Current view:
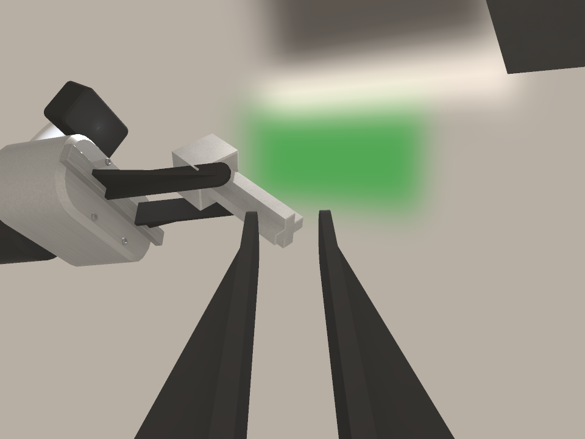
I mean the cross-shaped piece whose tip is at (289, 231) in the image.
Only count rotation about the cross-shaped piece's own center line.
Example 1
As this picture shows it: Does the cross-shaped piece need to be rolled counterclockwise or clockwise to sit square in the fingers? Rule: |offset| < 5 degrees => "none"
Counterclockwise
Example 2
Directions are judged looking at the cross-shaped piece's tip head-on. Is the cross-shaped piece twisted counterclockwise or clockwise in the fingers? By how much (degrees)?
Clockwise, 26 degrees
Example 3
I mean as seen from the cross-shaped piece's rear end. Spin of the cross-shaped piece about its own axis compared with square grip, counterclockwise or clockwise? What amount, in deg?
Counterclockwise, 26 degrees
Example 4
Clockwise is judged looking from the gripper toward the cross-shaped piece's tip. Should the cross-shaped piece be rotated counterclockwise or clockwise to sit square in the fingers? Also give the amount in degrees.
Clockwise, 26 degrees
